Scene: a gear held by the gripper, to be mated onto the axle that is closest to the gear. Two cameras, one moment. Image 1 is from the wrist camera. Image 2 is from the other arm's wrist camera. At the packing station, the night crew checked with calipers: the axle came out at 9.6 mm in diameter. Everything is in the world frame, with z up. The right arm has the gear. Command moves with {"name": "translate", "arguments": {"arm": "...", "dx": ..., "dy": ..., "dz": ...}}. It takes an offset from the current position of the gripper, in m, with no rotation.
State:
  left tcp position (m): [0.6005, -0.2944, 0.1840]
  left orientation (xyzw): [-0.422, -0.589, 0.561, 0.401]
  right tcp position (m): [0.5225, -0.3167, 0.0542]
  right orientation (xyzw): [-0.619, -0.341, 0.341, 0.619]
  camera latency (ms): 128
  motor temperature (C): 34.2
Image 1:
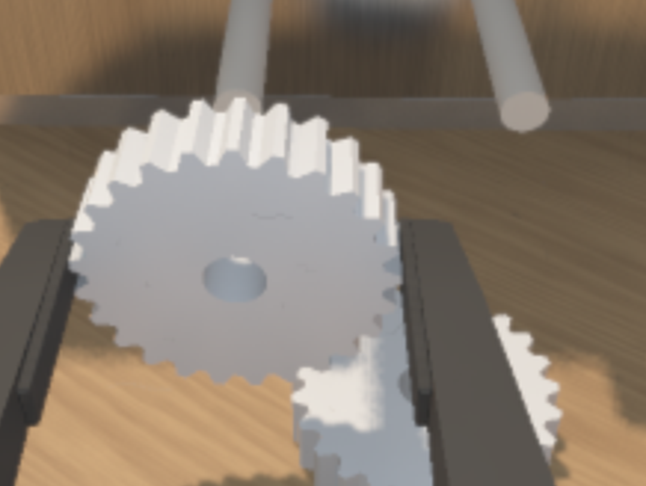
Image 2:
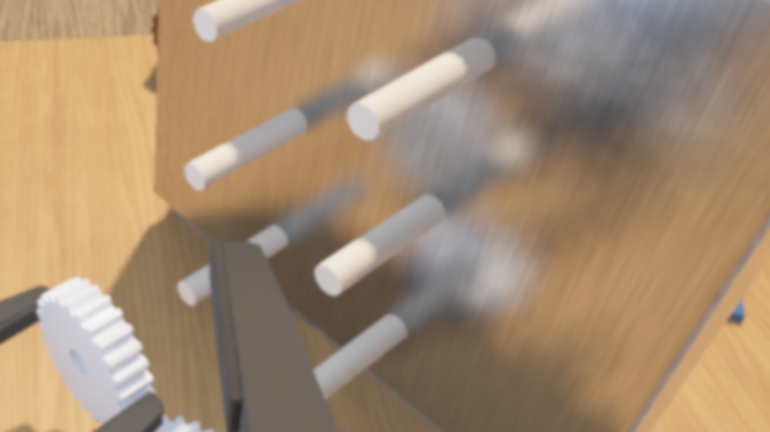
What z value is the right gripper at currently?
0.0542 m
